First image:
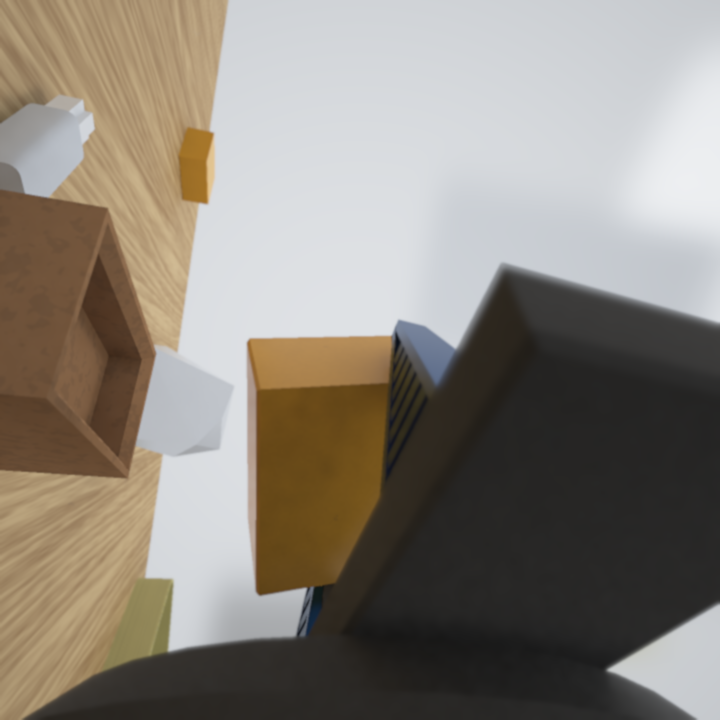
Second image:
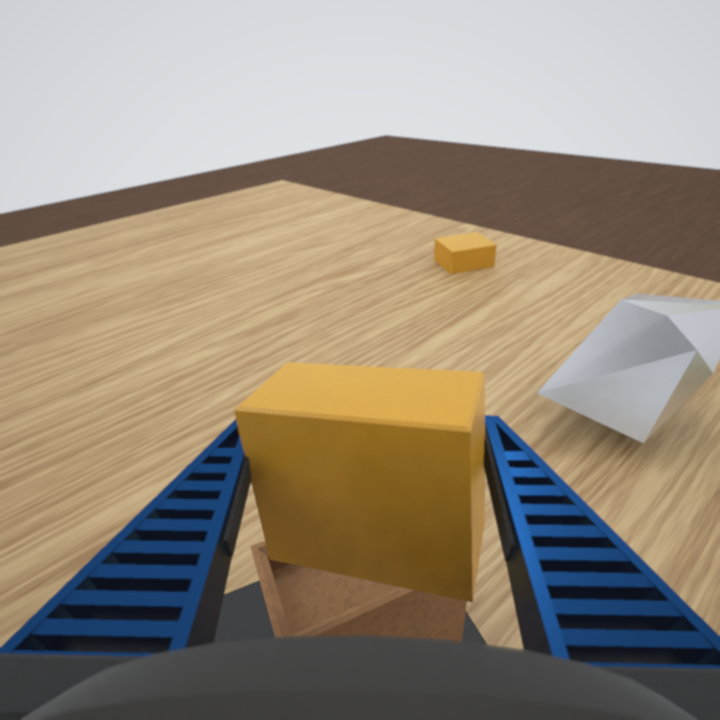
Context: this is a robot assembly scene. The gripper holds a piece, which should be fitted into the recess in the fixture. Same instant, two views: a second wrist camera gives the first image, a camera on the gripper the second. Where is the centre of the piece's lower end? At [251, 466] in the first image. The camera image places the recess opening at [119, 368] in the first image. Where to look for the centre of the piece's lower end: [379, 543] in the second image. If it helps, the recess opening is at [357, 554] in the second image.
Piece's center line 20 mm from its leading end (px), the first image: [362, 455]
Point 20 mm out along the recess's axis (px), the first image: [236, 381]
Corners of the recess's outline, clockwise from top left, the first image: [107, 241], [151, 360], [128, 458], [63, 382]
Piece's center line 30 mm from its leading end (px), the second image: [364, 414]
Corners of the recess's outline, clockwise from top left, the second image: [265, 551], [410, 495], [452, 557], [289, 630]
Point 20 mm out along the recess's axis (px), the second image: [352, 502]
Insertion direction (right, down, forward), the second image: [0.05, 0.84, 0.55]
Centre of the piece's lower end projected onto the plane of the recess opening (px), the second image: [382, 609]
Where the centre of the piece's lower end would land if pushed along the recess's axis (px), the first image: [96, 455]
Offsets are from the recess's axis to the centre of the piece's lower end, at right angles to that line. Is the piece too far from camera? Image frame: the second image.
No
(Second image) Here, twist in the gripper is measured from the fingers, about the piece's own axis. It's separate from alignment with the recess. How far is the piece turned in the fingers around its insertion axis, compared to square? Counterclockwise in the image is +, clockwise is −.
-18°
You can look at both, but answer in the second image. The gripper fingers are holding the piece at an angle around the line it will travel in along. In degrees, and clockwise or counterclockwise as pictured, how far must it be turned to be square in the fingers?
18 degrees, counterclockwise
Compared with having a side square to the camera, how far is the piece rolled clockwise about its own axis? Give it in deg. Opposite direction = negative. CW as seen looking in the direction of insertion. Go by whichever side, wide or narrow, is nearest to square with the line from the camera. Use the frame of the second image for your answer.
22
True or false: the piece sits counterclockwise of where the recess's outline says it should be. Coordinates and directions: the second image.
False.
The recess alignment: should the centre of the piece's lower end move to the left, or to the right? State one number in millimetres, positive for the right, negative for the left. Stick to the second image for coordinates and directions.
-5.0
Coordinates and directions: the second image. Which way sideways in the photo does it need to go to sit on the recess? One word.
left
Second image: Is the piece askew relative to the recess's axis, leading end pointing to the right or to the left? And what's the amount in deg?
Right, 3°
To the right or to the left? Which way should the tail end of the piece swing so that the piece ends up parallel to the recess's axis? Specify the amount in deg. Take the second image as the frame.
Right, 3°
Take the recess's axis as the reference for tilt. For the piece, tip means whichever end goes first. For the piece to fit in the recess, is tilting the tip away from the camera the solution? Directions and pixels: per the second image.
Yes
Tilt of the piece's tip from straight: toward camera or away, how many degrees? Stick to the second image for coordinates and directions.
Toward, 10°
